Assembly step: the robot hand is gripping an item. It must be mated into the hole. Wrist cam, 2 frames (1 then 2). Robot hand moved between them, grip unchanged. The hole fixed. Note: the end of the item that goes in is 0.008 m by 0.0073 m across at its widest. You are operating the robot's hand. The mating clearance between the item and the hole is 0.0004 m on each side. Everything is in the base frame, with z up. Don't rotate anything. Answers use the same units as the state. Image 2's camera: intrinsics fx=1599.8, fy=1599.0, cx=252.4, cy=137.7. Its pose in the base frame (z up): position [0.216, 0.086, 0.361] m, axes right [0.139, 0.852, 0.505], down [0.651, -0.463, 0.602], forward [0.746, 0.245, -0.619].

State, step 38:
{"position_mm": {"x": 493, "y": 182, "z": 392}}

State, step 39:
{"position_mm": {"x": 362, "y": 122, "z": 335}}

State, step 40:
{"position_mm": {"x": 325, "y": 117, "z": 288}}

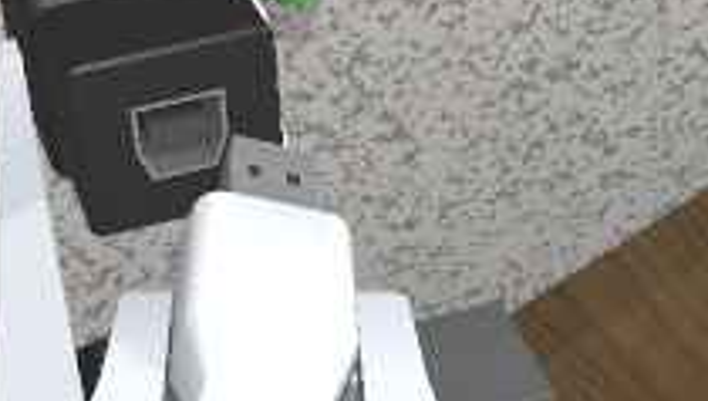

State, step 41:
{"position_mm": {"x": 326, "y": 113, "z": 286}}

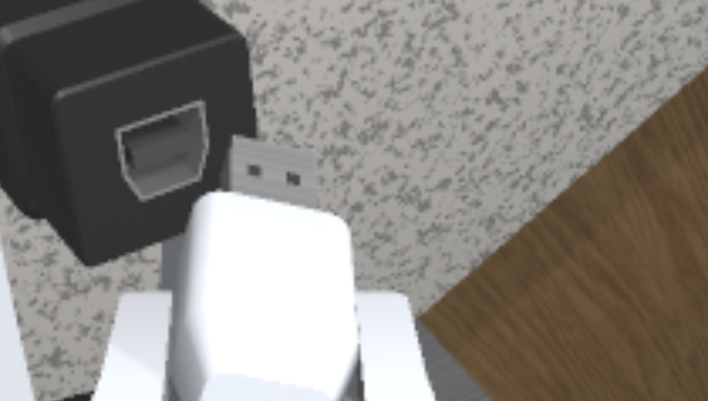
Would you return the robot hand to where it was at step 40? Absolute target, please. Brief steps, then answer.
Now at {"x": 326, "y": 113, "z": 286}
Move by {"x": -1, "y": 4, "z": 2}
x: 326 - 1 = 325
y: 113 + 4 = 117
z: 286 + 2 = 288
Final answer: {"x": 325, "y": 117, "z": 288}
